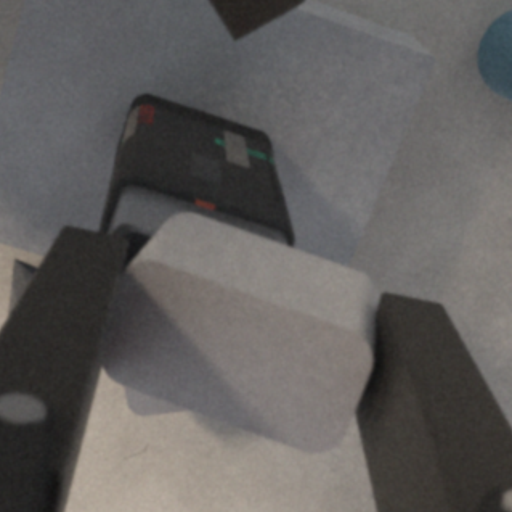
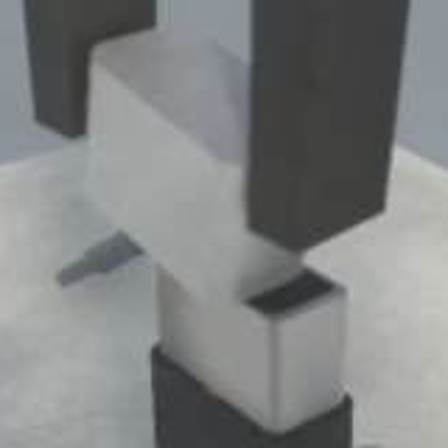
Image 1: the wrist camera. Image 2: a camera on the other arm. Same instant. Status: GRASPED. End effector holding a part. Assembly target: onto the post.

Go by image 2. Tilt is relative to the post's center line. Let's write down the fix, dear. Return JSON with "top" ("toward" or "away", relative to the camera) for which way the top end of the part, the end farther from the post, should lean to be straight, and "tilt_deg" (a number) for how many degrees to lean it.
{"top": "away", "tilt_deg": 10}
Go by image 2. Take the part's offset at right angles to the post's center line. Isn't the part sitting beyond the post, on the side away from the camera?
Yes
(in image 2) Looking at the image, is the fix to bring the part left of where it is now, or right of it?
The fix is to bring it right.
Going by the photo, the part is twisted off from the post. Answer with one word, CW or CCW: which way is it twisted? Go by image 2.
CCW
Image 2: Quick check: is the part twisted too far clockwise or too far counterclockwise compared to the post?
counterclockwise
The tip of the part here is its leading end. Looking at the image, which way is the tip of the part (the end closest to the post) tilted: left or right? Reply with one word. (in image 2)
left
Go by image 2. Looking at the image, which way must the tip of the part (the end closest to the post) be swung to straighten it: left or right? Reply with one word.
right
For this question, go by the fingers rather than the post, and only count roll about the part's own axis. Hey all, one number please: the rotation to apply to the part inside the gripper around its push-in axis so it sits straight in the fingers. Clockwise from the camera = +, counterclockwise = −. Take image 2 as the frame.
-4°
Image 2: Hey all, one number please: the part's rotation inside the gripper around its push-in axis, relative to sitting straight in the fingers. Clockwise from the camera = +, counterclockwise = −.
4°
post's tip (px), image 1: [195, 288]
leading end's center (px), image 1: [258, 296]
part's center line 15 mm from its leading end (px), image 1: [243, 333]
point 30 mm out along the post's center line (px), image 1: [196, 385]
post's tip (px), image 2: [247, 266]
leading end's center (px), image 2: [191, 227]
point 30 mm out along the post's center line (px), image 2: [245, 71]
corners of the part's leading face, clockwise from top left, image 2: [72, 185], [171, 151], [315, 270], [214, 316]
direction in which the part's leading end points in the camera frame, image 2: [-0.13, 0.79, 0.60]
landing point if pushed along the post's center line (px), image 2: [192, 250]
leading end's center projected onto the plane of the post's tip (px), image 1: [256, 285]
